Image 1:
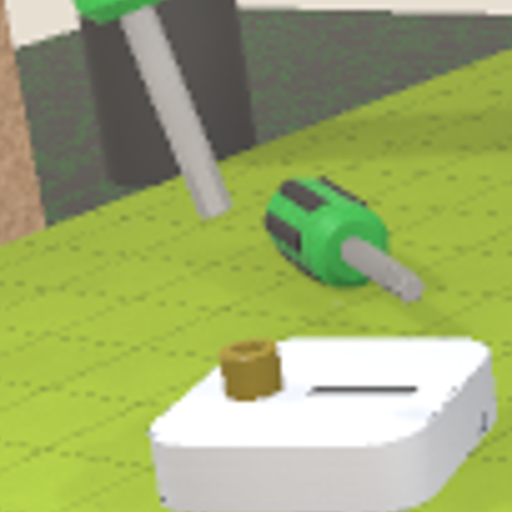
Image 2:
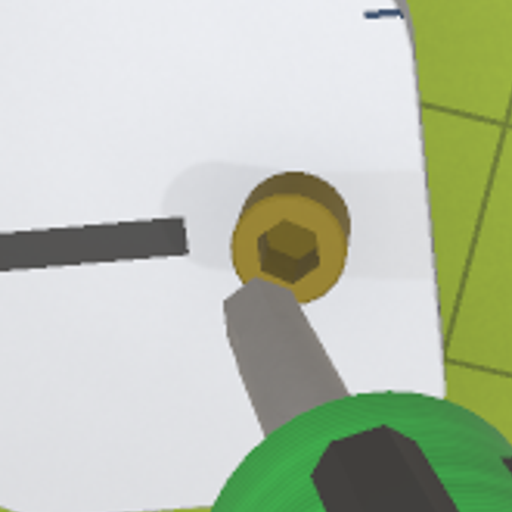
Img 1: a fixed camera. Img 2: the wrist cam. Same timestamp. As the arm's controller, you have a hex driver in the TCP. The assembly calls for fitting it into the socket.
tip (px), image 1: [217, 214]
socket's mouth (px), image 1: [248, 347]
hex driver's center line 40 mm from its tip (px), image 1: [136, 11]
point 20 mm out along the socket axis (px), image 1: [233, 248]
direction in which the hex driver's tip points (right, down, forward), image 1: [0.35, 0.89, 0.31]
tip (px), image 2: [258, 312]
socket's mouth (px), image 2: [288, 251]
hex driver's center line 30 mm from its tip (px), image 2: [329, 461]
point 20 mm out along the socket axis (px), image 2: [269, 323]
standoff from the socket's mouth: 28 mm
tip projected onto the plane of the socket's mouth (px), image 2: [287, 213]
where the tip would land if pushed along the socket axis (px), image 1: [238, 354]
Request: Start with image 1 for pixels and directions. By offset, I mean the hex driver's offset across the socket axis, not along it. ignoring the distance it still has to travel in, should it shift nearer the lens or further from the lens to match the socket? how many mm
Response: further from the lens, 3 mm
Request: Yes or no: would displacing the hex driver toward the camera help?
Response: No
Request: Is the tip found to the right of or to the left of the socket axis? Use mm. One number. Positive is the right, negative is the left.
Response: -2
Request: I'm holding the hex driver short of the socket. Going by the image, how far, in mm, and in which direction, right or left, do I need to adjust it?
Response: 2 mm, right
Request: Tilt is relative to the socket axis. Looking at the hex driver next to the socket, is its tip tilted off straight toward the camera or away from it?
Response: Its tip is tilted off toward the camera.
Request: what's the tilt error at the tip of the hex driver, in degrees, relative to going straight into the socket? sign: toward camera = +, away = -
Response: +6°
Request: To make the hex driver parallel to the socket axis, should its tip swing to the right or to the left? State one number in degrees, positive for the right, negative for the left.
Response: -13
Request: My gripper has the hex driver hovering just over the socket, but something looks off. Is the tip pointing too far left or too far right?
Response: Too far right.
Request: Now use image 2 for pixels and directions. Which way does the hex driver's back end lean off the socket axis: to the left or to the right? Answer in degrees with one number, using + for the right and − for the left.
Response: 14
